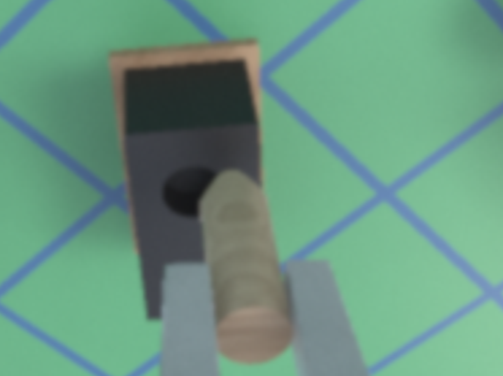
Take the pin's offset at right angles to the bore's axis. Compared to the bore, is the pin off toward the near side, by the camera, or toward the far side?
Toward the near side, 4.5 mm.
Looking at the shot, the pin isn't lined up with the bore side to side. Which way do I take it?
Left
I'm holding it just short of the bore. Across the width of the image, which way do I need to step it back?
To the left.
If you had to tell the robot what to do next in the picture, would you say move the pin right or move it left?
I'd say move it left.
